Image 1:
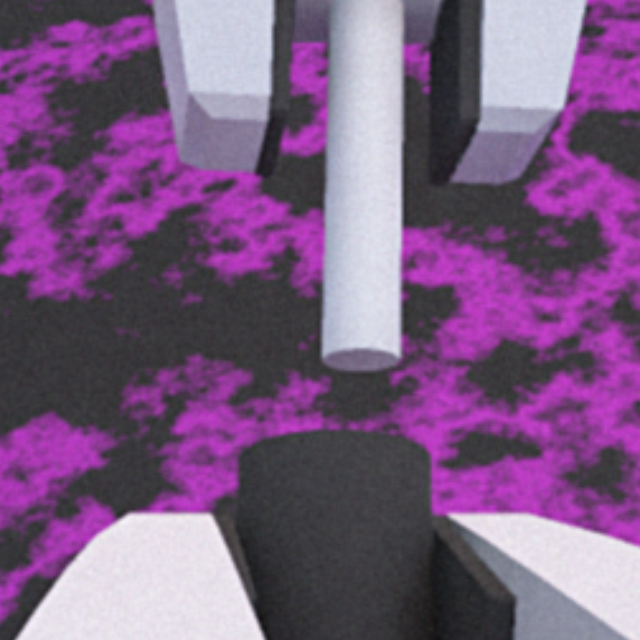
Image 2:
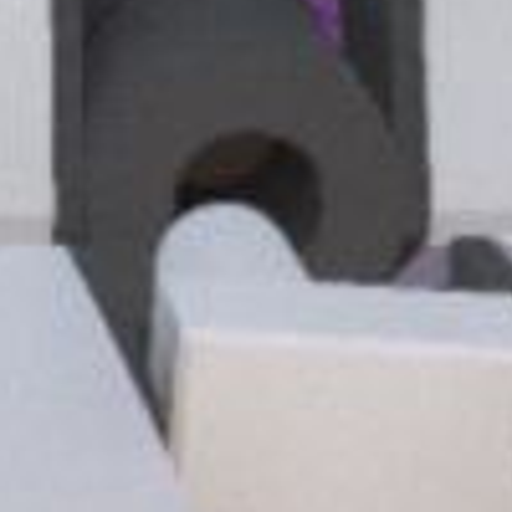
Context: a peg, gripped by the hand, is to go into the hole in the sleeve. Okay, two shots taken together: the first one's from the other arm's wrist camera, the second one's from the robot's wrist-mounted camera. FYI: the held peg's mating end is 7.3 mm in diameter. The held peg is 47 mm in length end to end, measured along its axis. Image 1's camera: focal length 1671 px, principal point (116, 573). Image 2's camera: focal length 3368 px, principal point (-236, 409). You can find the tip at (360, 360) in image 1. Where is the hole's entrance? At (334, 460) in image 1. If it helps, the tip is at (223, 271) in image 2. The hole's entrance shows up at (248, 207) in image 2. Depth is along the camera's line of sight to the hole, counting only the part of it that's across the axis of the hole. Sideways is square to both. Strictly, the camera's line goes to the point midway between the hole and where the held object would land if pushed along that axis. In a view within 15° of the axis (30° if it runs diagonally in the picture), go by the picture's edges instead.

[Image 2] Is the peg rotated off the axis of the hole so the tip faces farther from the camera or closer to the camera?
Farther
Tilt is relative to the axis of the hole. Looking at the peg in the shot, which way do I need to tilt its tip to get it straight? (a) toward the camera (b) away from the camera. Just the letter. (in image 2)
a
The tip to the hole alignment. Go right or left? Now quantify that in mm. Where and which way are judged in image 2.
Right, 3 mm
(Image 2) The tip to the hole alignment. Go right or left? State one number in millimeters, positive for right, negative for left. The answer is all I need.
3
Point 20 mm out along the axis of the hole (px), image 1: (334, 264)
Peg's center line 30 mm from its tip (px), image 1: (365, 69)
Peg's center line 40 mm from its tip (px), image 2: (327, 474)
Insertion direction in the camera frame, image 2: [0.01, -0.33, 0.95]
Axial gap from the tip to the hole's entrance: 10 mm
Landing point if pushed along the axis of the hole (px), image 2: (201, 218)
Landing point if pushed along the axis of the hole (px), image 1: (360, 463)
